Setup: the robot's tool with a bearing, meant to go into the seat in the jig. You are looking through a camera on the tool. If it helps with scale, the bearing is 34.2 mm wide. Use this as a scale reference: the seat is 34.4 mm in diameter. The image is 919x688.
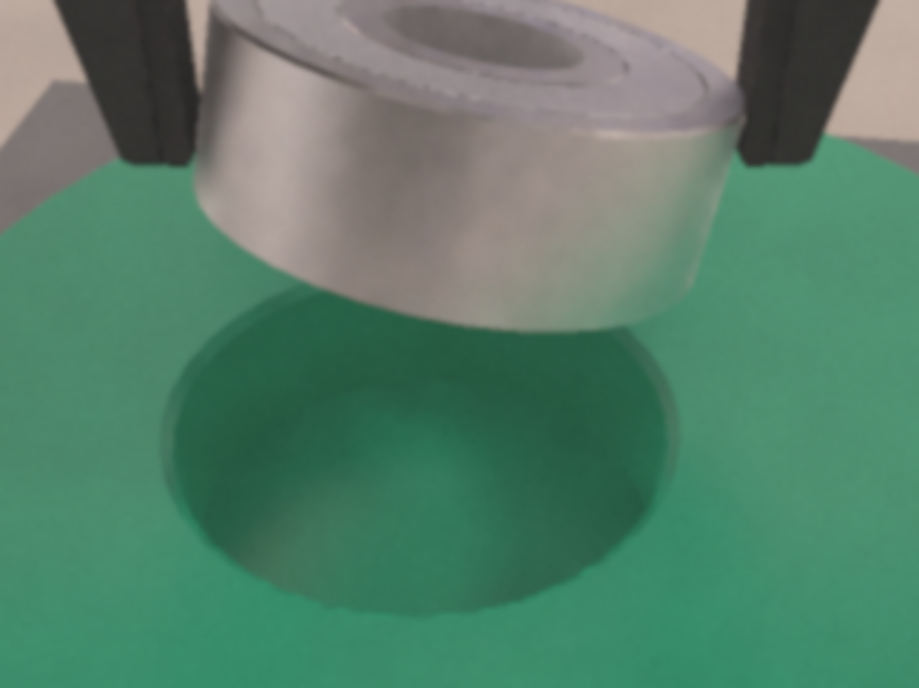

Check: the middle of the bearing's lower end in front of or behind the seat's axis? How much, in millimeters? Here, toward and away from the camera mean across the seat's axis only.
Behind, 7.9 mm
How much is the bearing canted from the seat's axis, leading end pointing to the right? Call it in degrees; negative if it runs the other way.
-11
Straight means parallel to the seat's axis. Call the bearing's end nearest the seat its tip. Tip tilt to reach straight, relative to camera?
12° away from the camera.
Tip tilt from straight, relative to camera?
12° toward the camera.
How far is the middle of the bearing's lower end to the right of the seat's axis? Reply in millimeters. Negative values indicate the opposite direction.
2.3
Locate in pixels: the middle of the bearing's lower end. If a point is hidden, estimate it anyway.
(449, 212)
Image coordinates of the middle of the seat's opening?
(420, 413)
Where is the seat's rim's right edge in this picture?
(666, 408)
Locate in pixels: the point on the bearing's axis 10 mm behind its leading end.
(478, 65)
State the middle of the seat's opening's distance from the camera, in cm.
8.7 cm
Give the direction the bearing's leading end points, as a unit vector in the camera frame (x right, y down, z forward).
[-0.19, 0.84, 0.51]
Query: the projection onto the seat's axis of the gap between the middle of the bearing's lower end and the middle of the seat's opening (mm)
11.3 mm
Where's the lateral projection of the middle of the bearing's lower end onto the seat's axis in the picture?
(416, 282)
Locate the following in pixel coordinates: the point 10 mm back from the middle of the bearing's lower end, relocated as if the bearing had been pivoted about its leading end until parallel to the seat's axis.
(447, 75)
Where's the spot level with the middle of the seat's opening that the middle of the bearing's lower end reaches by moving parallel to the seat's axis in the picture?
(450, 341)
